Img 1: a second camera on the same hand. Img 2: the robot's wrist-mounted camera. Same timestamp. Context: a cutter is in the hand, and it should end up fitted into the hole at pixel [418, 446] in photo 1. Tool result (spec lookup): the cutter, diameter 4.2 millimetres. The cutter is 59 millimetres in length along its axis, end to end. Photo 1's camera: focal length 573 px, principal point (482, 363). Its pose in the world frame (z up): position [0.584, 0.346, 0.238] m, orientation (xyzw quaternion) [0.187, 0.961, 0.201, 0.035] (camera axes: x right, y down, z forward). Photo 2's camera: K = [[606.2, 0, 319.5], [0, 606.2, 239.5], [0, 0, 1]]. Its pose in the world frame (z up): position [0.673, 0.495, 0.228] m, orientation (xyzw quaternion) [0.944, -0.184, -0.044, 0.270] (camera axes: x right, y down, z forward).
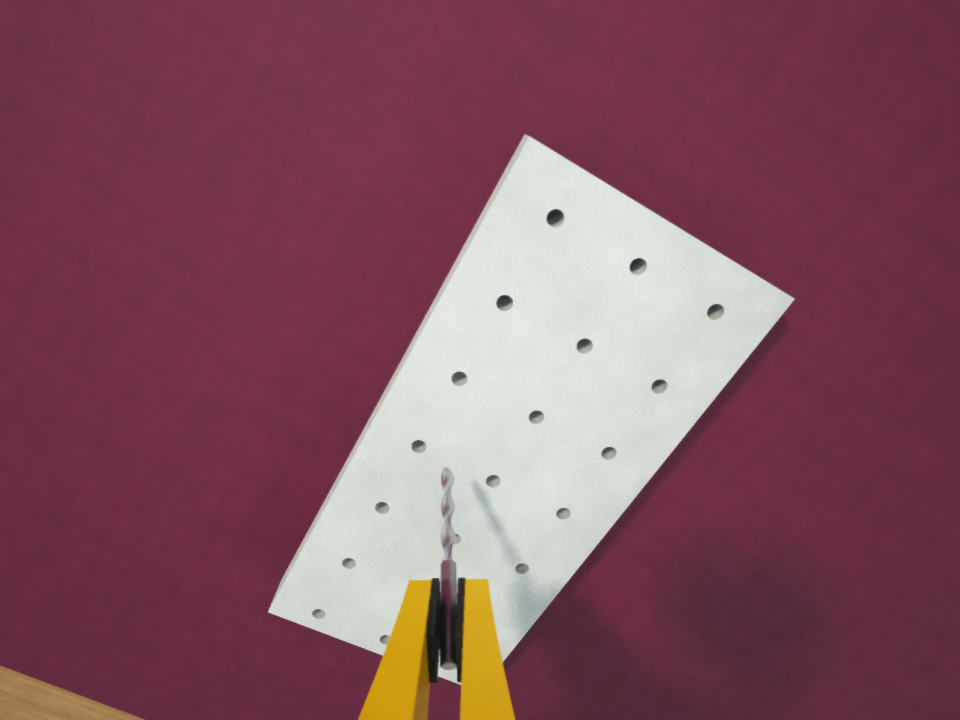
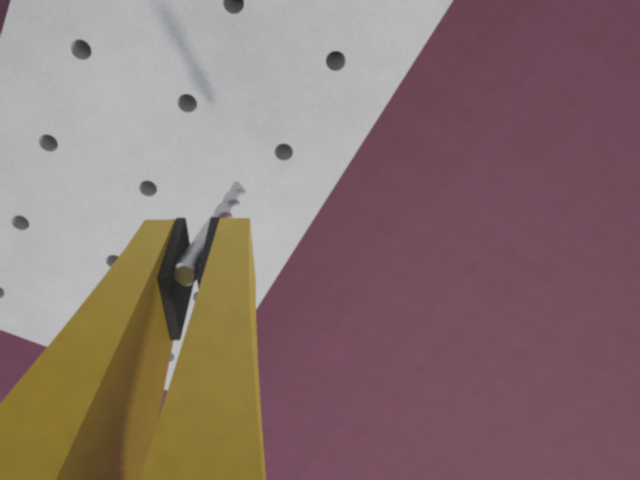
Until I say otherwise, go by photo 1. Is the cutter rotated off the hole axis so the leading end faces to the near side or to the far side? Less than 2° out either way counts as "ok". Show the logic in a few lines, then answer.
If it were straight, the cutter would be seen about 34° from end-on
It's seen about 47° from end-on
Its rear end leans 47 - 34 = 13° to the far side, so its leading end points to the near side
Answer: Near side
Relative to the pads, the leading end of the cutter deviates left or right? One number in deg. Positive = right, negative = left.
-2
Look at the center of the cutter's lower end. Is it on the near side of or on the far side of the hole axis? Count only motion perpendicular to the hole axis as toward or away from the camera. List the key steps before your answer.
Photo 1: leading end at (447, 471), hole at (418, 446)
Photo 2: leading end at (239, 188), hole at (283, 152)
Let g be the gap along the axis, d the offset away from photo 1's camera, and s the offset to the right in photo 1
s ≈ 10.3 mm
In photo 1 it looks 5.9 mm out along the axis: 0.53 g + 0.85 d - 0.04 s = 5.9
In photo 2 it looks 10.2 mm out along the axis: 0.4 g - 0.92 d - 0.03 s = 10.2
Solving: g = 17.8 mm, d = -3.7 mm
Answer: Near side
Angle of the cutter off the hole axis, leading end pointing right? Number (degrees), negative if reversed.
-4
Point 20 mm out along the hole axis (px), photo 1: (412, 481)
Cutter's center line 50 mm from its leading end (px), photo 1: (448, 627)
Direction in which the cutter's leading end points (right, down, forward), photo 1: [-0.05, -0.59, 0.80]
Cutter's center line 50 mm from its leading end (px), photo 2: (196, 255)
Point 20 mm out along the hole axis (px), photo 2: (281, 184)
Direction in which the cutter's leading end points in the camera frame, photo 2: [0.03, -0.32, 0.95]
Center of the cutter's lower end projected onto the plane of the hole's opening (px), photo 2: (245, 159)
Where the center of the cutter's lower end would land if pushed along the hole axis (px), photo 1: (450, 440)
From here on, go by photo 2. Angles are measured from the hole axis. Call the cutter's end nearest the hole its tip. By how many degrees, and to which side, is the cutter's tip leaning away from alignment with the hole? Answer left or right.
5 degrees, right
